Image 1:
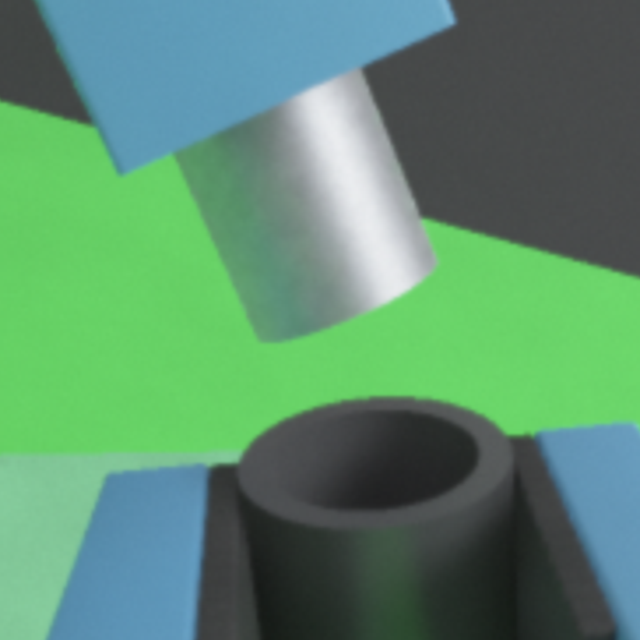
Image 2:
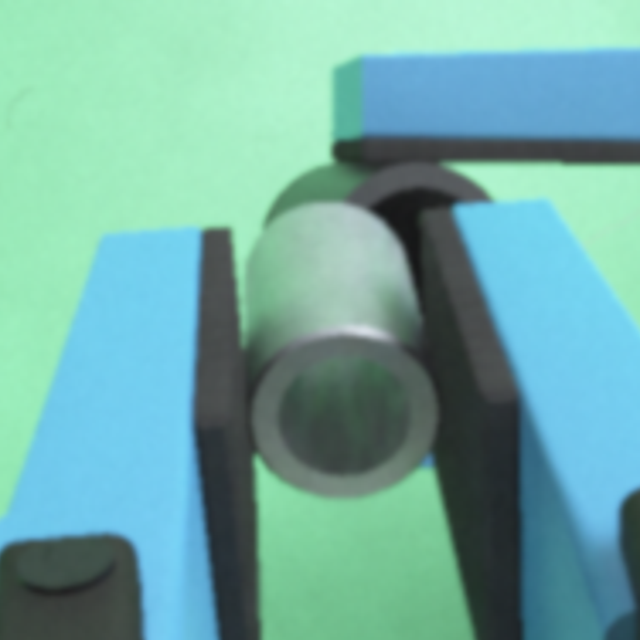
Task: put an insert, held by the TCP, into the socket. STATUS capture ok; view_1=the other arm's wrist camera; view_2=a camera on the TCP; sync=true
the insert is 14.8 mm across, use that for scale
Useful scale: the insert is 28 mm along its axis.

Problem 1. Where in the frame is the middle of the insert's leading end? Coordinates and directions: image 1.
(346,299)

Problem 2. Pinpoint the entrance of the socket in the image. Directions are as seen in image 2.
(419,264)

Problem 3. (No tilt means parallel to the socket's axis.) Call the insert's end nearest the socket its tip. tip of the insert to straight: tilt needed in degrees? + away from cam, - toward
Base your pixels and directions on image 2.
-7°

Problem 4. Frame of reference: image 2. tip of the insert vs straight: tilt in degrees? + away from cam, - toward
+7°

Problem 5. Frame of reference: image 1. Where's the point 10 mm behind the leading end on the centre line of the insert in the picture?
(292,173)

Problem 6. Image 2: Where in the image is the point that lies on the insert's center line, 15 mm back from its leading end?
(335,348)

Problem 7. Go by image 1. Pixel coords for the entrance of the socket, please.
(374,457)

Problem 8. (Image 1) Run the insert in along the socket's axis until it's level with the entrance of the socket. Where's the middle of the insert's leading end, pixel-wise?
(354,389)

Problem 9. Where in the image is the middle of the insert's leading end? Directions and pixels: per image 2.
(325,279)

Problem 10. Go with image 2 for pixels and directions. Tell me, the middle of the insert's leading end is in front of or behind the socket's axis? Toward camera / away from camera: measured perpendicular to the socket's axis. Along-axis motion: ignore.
in front

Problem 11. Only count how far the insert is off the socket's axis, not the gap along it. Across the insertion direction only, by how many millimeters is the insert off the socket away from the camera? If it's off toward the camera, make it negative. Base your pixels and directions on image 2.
-11.0 mm

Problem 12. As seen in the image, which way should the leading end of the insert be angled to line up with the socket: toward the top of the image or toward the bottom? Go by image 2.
bottom

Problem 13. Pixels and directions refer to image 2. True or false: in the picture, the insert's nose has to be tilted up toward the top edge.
False

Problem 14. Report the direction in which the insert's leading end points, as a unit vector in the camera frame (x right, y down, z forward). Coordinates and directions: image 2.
[-0.06, -0.43, 0.90]

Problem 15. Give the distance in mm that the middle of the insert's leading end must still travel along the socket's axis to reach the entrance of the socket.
7.5 mm

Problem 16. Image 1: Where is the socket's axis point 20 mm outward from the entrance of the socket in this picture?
(352,186)

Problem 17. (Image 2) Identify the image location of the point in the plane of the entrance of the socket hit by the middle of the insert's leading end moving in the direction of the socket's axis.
(305,273)

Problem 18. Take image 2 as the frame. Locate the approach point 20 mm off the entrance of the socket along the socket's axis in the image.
(493,279)

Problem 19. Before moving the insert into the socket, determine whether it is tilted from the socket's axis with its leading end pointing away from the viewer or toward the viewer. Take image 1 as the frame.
toward

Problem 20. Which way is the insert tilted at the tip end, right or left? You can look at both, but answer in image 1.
Right
